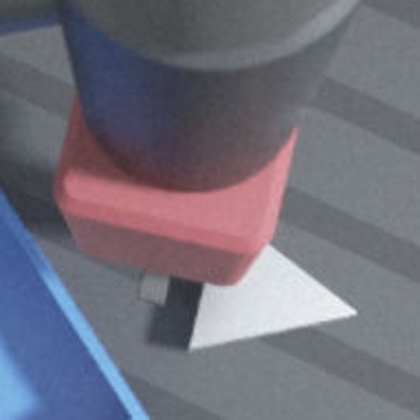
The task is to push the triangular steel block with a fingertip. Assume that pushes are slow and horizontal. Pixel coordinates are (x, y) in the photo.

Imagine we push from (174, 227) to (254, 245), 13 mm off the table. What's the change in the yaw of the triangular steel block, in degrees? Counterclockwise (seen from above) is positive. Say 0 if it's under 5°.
-30
